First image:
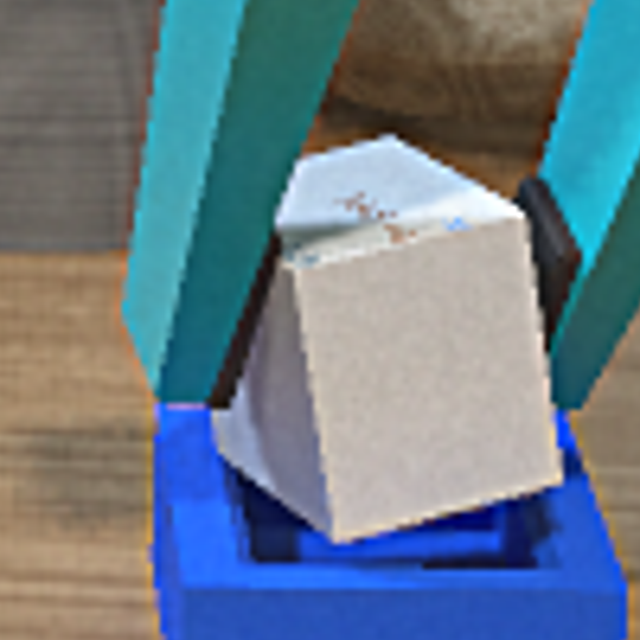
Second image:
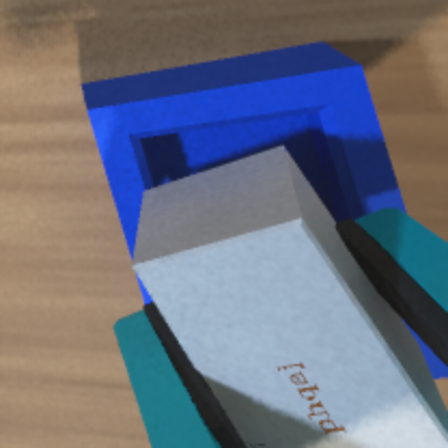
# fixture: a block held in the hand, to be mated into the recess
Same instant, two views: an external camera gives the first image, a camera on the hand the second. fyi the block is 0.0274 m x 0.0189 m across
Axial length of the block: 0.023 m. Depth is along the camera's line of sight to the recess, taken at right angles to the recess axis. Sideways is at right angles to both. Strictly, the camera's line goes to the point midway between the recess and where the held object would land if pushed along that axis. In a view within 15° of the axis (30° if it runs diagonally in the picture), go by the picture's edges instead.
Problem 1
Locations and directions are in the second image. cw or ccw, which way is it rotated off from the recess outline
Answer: ccw
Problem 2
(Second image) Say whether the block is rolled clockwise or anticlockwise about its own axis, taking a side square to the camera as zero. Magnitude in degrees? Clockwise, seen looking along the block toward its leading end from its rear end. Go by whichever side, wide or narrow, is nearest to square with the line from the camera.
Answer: Anticlockwise, 23°
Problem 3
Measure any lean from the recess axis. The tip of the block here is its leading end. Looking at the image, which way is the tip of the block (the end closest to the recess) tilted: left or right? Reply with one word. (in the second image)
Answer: right
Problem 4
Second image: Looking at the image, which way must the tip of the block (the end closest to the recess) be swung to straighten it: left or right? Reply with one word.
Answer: left
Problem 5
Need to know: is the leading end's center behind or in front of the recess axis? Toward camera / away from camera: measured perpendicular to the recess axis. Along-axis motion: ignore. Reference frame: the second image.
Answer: Behind
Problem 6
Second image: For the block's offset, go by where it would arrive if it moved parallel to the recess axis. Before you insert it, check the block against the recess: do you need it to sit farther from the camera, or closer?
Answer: Closer
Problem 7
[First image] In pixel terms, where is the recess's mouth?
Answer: (382, 493)
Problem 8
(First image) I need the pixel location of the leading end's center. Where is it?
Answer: (387, 471)
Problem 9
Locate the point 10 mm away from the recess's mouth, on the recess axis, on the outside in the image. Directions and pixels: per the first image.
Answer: (388, 373)
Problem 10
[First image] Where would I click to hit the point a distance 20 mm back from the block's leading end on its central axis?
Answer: (350, 229)
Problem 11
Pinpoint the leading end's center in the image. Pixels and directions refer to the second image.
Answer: (270, 260)
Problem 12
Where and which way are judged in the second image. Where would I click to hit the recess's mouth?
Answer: (259, 234)
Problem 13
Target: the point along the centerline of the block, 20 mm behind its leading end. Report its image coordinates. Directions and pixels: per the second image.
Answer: (284, 347)
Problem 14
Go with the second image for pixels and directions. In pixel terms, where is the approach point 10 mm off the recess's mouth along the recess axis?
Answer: (282, 272)
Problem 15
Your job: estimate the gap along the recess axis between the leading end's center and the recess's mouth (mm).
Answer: 2.6 mm
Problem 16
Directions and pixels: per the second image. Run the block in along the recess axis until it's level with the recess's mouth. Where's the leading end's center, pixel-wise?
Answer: (264, 250)
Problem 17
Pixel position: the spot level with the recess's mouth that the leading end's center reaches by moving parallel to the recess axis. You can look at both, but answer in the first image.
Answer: (385, 503)
